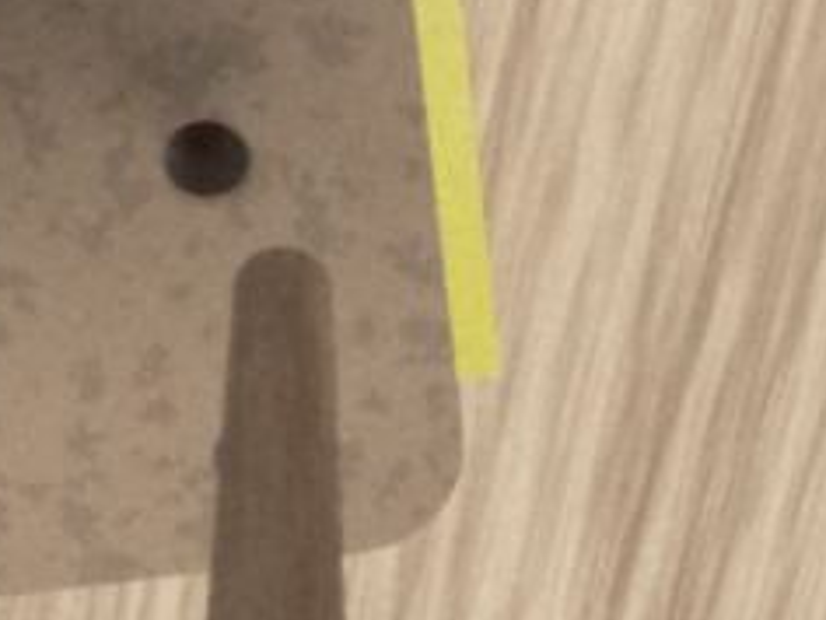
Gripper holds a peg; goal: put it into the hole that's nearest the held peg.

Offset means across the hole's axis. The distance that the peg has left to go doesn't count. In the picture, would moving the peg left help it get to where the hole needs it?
Yes

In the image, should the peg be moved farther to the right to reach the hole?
No

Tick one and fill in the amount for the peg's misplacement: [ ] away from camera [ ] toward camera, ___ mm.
Toward camera, 3.5 mm
